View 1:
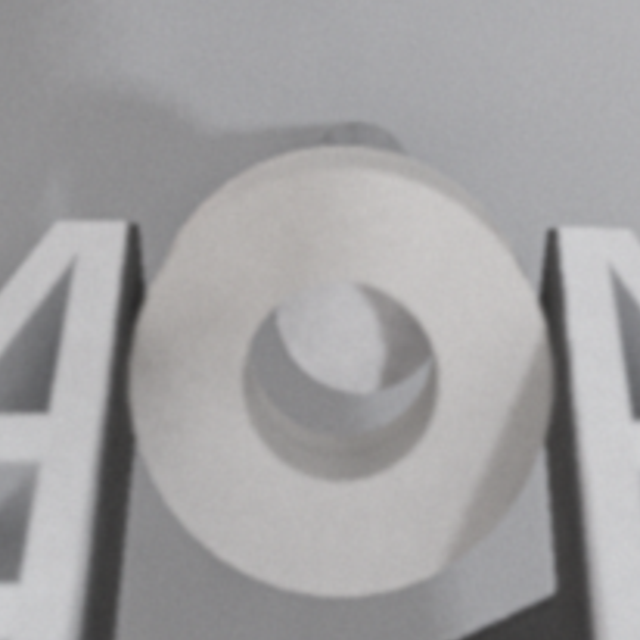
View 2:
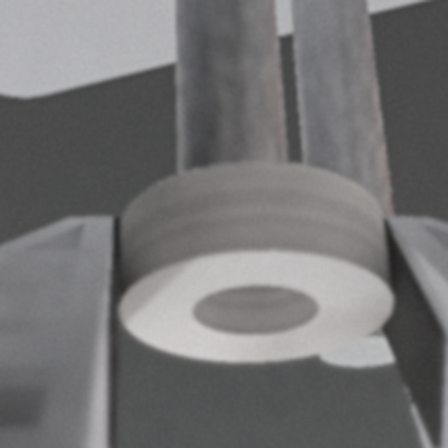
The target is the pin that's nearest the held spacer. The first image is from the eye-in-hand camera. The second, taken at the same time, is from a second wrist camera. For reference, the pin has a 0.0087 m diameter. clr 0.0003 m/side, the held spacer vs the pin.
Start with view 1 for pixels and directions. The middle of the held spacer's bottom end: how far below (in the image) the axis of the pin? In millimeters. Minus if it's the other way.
+1.7

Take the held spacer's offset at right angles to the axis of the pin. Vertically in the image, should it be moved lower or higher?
Higher
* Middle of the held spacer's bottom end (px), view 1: (341, 342)
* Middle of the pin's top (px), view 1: (361, 305)
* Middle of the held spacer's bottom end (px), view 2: (250, 223)
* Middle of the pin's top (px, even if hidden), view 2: (235, 226)
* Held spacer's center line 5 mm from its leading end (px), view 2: (254, 285)
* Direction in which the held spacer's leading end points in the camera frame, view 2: [0.00, -0.80, 0.59]
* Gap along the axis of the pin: 0.6 mm
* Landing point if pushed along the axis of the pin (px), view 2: (250, 216)
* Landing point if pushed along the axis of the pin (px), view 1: (341, 340)

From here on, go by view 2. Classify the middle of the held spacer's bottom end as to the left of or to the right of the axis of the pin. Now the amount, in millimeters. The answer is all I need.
1.1 mm right

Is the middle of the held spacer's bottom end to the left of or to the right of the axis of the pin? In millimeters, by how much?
1.1 mm right

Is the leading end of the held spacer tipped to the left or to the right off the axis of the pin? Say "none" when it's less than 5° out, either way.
none

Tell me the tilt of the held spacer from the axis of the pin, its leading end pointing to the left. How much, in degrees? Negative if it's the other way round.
0

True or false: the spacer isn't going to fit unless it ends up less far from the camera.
False

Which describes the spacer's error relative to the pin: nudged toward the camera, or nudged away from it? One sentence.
It's nudged toward the camera.
